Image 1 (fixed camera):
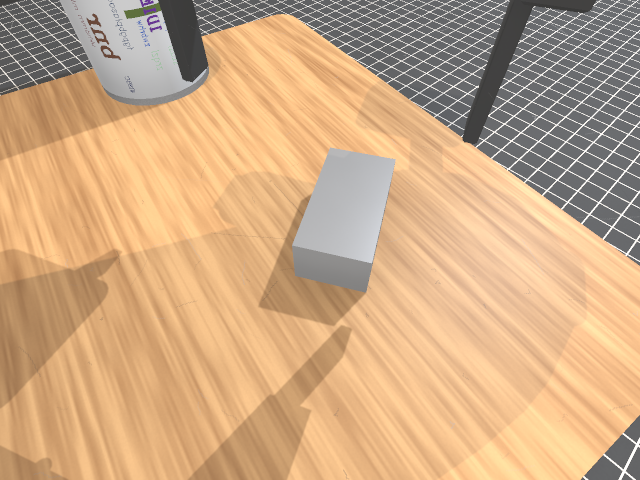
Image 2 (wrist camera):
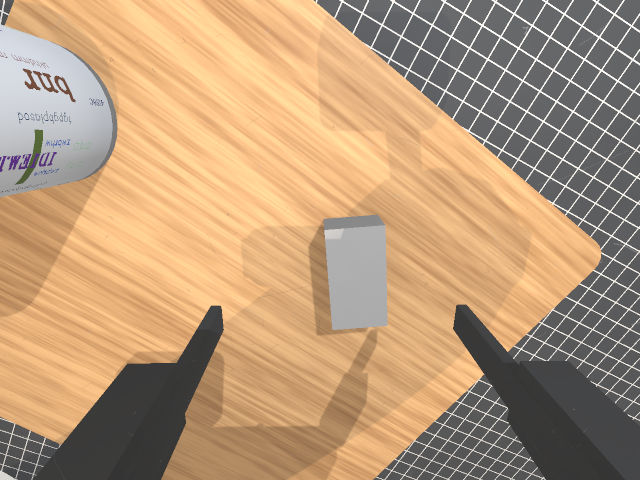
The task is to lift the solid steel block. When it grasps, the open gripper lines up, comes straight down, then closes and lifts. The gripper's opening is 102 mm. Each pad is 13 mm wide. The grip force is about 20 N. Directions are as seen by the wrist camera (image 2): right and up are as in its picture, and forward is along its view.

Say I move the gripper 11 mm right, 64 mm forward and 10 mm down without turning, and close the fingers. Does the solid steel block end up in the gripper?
Yes.

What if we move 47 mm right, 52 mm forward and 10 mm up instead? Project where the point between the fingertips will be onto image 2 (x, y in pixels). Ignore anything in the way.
(412, 279)

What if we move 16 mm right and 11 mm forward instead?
(371, 311)

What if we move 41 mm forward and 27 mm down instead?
(334, 347)

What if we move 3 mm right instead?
(345, 317)
